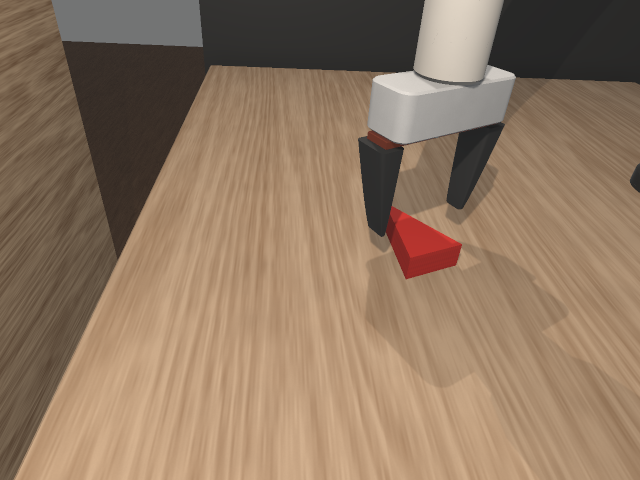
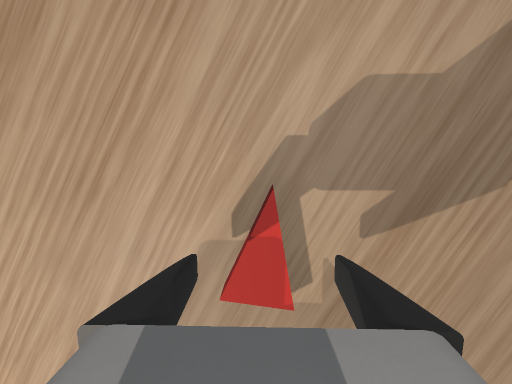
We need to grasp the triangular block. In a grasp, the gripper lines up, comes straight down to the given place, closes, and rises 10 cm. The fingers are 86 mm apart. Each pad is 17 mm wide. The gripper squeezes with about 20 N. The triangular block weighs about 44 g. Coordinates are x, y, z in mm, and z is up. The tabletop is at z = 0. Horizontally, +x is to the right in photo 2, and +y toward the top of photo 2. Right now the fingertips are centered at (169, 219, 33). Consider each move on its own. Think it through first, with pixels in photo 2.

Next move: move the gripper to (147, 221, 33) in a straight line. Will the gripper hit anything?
Path of the gripper's tip: (265, 267) to (231, 262)
Height above the table: 33 mm to 33 mm
Nothing is in the way.
Answer: No.

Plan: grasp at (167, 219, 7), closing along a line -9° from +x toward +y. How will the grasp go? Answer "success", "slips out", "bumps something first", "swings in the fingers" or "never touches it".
Open fingertips: (204, 240) and (321, 260)
Their height above the table: 7 mm
Way in: clear.
The fingers overlap it by 16 mm from their tips.
Width at the pads: 35 mm
Once gripped, the pads press on it about 20° from head-on.
Weight: about 44 g
Center of mass: (262, 261), 6 mm horizontally from the middle of where it's gripped
The pads can hold that.
Answer: success

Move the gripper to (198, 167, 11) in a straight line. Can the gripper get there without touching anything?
Path of the gripper's tip: (265, 267) to (304, 320)
Height above the table: 33 mm to 11 mm
After 31 mm, a finger hits the triangular block at (219, 299).
Answer: No.
